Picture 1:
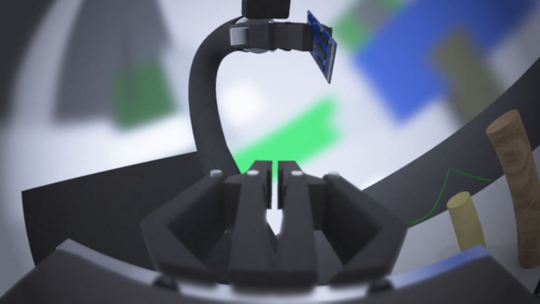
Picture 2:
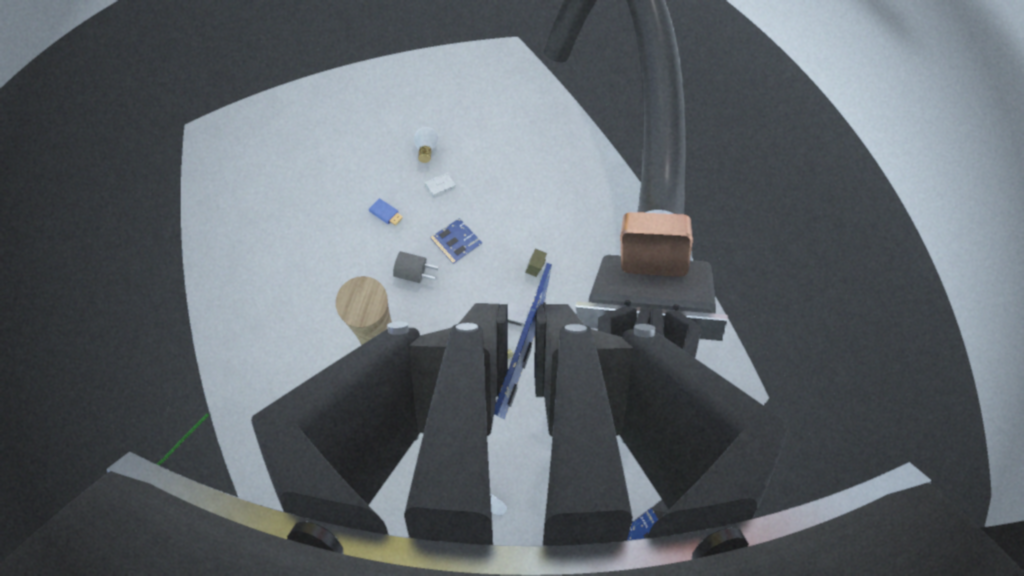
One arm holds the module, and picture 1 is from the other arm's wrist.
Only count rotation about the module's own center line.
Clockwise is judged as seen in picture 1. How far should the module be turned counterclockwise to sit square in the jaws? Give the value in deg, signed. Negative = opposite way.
-19
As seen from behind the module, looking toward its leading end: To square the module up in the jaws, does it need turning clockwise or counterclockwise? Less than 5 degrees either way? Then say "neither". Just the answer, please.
Counterclockwise
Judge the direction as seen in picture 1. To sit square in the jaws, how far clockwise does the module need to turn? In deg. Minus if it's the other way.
+19
